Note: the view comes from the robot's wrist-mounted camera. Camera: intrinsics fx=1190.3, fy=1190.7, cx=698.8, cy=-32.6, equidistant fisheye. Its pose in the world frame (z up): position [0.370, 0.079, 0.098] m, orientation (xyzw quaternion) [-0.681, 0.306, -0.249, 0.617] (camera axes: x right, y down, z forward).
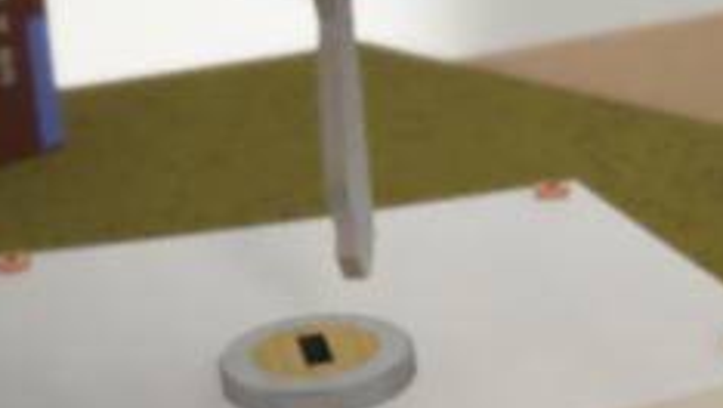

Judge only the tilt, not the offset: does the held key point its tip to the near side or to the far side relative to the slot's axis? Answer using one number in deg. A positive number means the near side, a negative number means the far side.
0
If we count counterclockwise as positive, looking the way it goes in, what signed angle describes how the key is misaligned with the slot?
-26°
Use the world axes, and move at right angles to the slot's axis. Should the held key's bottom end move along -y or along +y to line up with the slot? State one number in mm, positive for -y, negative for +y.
-3.8
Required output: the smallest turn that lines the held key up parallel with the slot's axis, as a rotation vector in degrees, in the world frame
[0, 0, 0]
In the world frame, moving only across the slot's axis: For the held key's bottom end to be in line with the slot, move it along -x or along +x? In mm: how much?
-x, 4.0 mm
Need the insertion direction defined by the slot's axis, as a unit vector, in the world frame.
[0.00, 0.00, -1.00]
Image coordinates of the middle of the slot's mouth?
x=315, y=349
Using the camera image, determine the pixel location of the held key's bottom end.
x=358, y=275
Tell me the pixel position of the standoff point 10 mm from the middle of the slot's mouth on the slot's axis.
x=302, y=256
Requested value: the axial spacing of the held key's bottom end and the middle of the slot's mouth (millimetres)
8.0 mm
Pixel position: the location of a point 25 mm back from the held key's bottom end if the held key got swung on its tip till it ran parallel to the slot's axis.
x=332, y=21
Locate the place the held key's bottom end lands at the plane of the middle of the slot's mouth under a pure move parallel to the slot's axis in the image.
x=368, y=350
